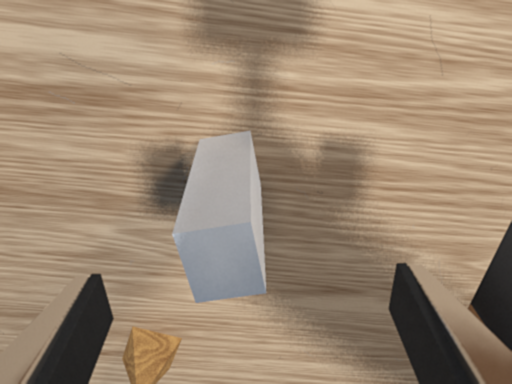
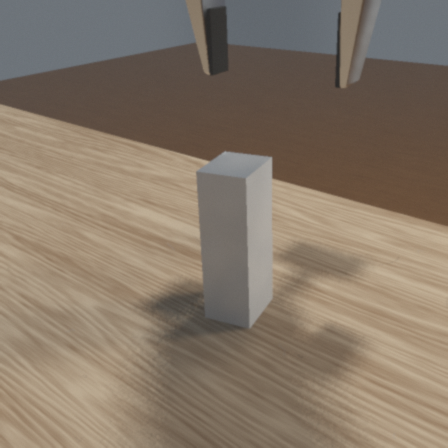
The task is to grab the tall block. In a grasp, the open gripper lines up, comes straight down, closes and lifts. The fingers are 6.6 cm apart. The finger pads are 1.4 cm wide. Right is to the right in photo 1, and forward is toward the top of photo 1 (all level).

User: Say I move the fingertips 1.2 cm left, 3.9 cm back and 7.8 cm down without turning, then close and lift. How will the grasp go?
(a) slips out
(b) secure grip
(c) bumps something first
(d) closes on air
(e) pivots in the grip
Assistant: b
